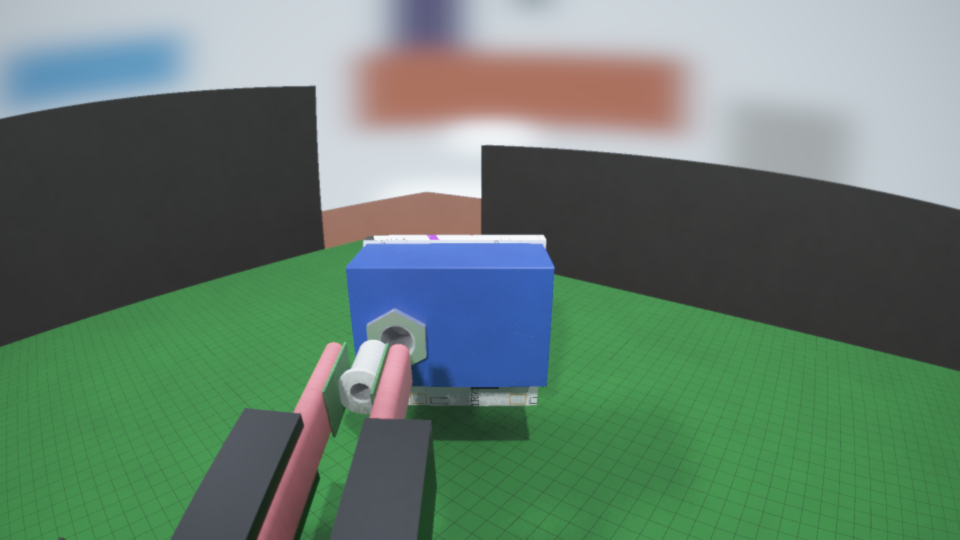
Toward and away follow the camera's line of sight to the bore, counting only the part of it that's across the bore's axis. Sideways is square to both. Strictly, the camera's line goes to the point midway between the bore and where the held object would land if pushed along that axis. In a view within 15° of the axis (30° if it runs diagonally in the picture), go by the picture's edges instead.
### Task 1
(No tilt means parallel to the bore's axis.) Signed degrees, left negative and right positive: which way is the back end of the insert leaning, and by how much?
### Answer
+2°
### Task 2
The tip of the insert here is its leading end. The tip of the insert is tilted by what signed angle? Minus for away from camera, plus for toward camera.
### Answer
-4°
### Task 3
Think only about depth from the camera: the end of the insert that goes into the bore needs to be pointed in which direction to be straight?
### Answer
Toward the camera
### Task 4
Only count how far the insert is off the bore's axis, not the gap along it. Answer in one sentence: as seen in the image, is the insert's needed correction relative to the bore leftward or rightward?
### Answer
Its needed correction is rightward.
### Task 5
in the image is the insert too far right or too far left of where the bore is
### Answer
too far left
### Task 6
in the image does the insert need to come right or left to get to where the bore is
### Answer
right
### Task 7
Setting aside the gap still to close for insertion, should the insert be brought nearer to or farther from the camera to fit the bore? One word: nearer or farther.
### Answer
farther
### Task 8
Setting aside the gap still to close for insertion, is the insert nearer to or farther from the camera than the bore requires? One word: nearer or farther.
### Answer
nearer
